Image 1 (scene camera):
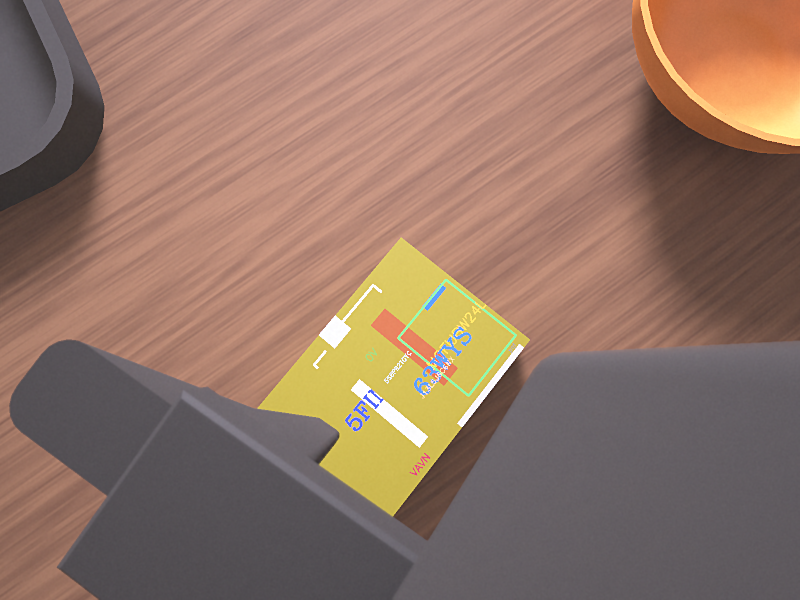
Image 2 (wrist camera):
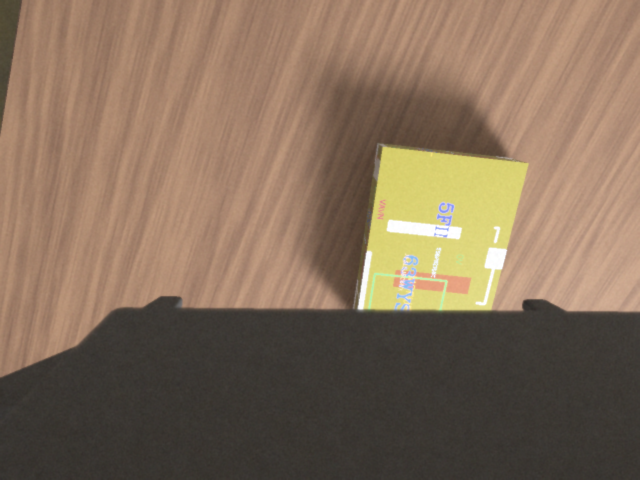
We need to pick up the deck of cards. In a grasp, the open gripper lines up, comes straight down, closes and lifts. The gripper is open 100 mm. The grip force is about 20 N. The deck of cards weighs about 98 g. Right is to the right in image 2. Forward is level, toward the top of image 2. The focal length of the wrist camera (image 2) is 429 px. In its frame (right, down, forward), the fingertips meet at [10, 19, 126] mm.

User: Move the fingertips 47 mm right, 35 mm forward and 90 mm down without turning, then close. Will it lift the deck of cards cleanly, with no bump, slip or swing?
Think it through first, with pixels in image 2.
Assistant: Open fingertips: [334, 148] and [547, 150]
Their height above the table: 13 mm
Way in: clear.
The fingers overlap it by 6 mm from their tips.
They meet a corner or a slope.
That's too steep for friction to hold.
Answer: No
